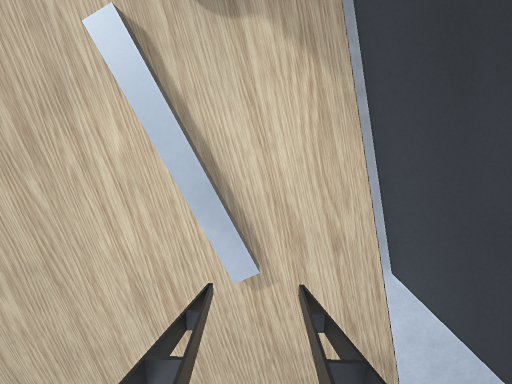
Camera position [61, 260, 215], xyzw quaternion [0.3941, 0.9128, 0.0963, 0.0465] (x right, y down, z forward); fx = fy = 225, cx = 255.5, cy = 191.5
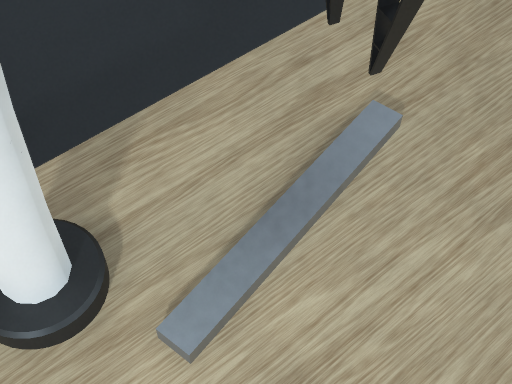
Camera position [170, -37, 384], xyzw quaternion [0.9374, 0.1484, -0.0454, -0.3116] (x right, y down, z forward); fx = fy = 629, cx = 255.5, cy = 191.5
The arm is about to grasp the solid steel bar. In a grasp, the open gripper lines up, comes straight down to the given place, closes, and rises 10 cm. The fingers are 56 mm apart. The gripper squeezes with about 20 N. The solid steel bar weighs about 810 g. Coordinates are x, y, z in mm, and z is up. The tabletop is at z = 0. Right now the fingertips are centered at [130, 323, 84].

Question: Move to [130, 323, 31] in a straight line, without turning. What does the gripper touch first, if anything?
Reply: Nothing
